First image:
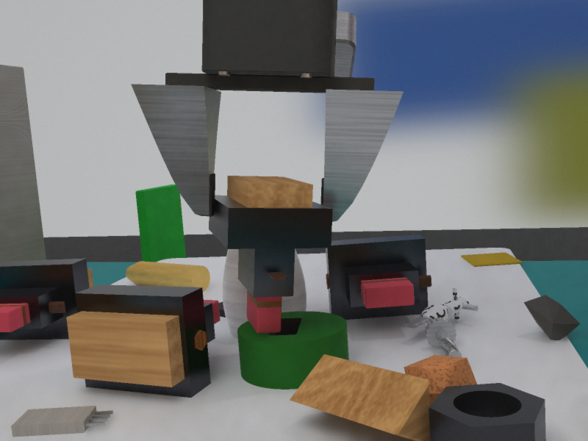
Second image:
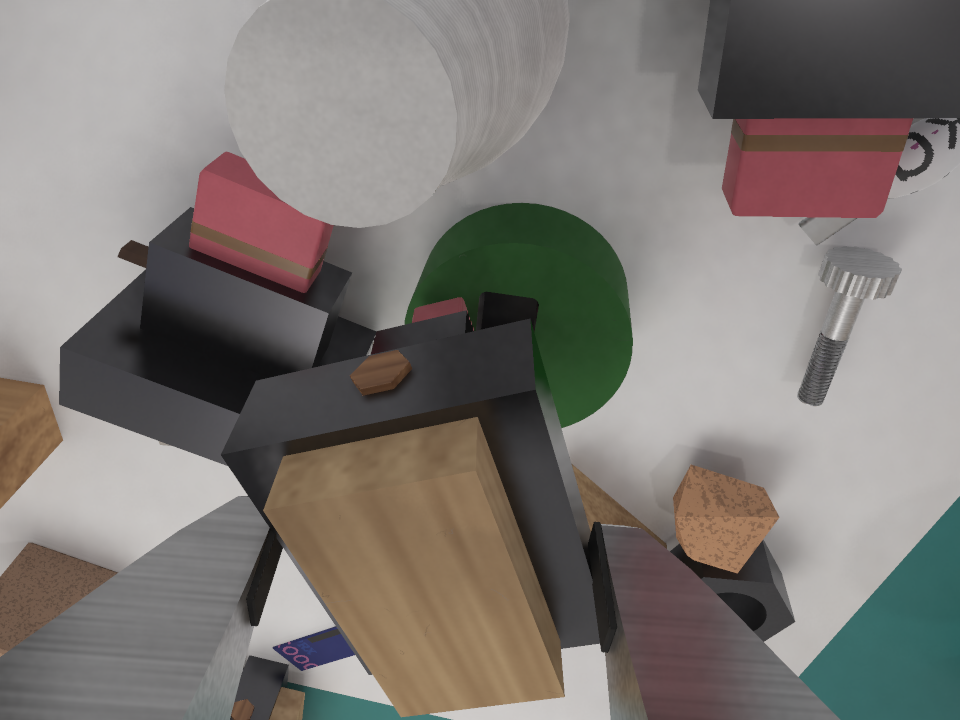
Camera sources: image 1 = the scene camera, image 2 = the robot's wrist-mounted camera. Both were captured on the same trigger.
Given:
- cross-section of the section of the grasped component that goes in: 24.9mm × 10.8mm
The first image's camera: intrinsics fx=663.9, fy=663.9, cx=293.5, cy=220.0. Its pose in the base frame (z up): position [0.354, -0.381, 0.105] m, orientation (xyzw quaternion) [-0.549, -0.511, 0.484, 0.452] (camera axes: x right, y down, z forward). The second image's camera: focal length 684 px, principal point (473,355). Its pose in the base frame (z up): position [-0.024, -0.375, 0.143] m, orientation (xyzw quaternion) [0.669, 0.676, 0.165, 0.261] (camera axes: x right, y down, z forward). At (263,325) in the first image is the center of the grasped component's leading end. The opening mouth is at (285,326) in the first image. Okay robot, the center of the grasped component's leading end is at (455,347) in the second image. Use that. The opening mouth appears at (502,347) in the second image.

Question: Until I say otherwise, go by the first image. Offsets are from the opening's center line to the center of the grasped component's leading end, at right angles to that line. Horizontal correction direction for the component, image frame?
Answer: right

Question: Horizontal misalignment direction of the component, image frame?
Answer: left

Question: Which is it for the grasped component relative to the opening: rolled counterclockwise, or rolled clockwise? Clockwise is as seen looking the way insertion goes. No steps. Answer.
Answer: Counterclockwise

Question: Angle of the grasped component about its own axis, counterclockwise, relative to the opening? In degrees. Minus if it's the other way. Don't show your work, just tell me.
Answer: 21

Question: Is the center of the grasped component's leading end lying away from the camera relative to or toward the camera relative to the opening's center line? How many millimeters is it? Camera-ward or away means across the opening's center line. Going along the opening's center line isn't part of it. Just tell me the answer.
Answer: 0.6 mm away

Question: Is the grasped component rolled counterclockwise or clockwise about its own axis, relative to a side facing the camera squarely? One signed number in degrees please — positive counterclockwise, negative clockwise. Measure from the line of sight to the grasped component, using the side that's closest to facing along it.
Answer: 13

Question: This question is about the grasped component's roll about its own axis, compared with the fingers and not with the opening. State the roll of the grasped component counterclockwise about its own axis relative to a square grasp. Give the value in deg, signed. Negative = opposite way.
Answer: 21

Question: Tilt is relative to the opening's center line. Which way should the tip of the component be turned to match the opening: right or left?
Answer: Right

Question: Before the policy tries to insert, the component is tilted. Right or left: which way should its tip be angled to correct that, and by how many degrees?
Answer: Right, 6 degrees
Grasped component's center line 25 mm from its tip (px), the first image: (264,271)
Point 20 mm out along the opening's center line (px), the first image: (282,283)
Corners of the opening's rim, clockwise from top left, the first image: (276,318), (302,317), (296,334), (268,335)
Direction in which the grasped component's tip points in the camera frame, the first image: [-0.03, 0.99, 0.12]
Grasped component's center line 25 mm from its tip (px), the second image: (448,422)
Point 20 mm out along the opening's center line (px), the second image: (492,405)
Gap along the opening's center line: 1.2 mm
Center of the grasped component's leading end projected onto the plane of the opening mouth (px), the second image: (456,344)
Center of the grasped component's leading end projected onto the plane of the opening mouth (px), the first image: (263,327)

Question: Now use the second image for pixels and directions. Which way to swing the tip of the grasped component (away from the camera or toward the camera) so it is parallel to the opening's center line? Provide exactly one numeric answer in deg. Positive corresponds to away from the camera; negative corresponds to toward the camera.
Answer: -1

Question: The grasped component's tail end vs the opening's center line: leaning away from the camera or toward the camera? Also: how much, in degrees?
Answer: 1 degree toward

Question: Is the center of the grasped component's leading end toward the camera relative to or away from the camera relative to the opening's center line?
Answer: Away

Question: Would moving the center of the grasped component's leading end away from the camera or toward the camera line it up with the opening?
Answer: Toward
